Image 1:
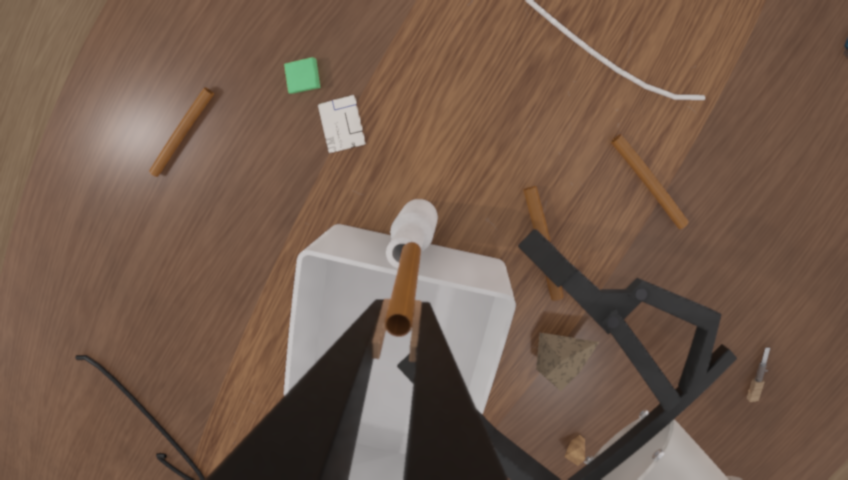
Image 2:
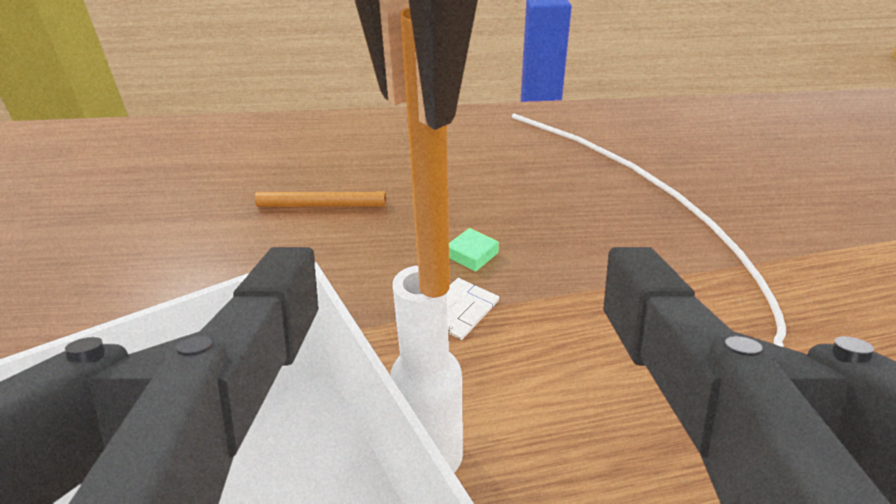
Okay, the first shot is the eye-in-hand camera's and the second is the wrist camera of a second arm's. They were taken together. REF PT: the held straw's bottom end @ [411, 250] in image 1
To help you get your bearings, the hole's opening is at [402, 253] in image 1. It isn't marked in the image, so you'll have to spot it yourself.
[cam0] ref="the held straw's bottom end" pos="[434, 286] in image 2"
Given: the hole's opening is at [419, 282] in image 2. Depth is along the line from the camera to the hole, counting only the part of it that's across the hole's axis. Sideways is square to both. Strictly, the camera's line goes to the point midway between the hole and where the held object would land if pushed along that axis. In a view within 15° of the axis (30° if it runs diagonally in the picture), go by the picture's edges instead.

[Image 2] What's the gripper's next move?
Tilt the held straw's rear end 4° farther from the camera, pivoting on its tip. Shift the held straw 4 mm left and 3 mm farther from the camera. Then guide it straight in.
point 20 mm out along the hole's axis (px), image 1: [396, 266]
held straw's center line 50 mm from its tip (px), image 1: [404, 292]
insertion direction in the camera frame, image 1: [0.08, -0.25, 0.97]
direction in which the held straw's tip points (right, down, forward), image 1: [0.03, -0.28, 0.96]
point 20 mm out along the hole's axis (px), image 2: [415, 225]
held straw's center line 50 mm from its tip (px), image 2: [427, 129]
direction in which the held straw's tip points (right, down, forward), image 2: [0.02, 0.74, 0.67]
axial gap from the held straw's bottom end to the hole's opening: 1 mm
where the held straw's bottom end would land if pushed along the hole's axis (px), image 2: [434, 288]
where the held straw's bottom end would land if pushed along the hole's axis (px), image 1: [412, 250]

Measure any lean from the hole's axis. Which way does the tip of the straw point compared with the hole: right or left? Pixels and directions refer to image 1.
Left

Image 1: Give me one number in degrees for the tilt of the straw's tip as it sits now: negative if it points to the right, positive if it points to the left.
+4°
